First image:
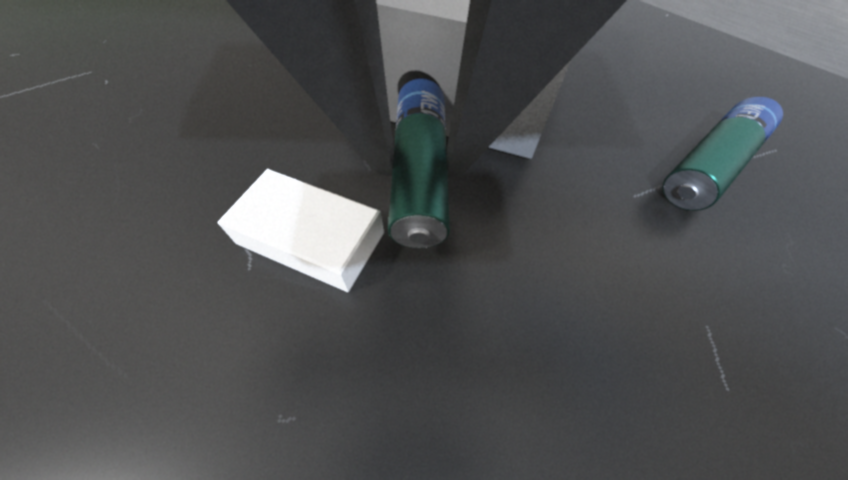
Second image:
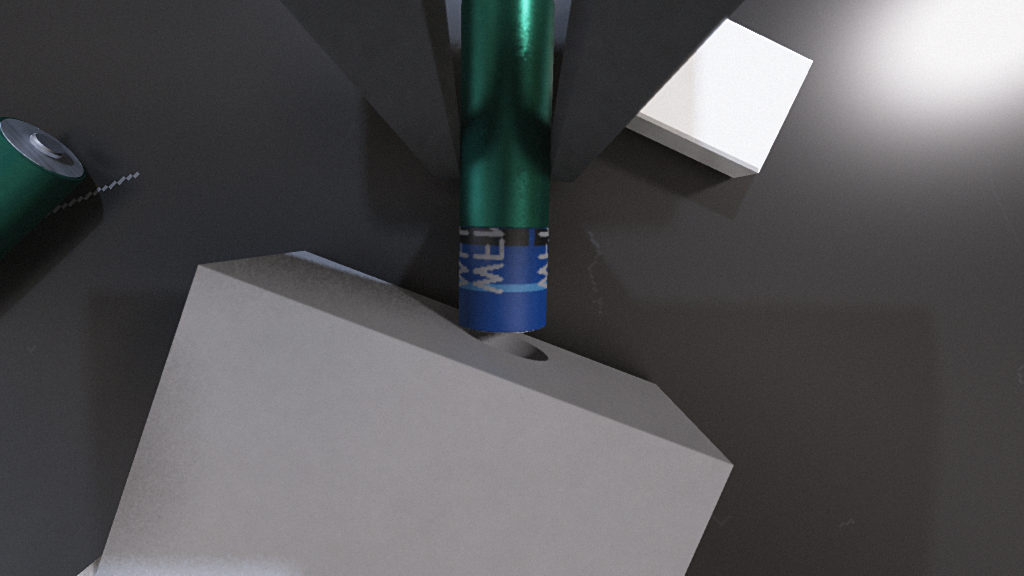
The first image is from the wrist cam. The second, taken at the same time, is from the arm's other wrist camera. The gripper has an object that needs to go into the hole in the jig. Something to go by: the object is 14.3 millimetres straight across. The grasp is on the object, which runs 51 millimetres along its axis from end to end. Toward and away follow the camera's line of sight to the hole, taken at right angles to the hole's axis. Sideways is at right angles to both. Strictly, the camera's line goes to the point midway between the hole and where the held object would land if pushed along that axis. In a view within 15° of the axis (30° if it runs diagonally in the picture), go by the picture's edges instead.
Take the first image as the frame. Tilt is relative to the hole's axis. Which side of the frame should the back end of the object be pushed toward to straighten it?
Left
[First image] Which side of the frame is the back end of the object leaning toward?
Right
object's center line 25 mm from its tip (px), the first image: (420, 156)
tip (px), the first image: (421, 100)
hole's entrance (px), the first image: (420, 94)
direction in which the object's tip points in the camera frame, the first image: [0.01, -0.84, 0.54]
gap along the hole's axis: 2.4 mm
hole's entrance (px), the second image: (504, 340)
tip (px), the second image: (502, 325)
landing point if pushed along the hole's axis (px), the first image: (423, 95)
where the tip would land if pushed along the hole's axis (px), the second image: (497, 338)
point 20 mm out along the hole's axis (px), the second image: (549, 227)
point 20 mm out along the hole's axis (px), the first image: (395, 134)
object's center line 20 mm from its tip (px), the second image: (504, 201)
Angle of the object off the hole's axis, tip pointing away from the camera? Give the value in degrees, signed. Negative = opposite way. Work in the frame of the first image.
+10
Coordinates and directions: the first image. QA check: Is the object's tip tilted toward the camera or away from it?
The tip is tilted 10° away from the camera.
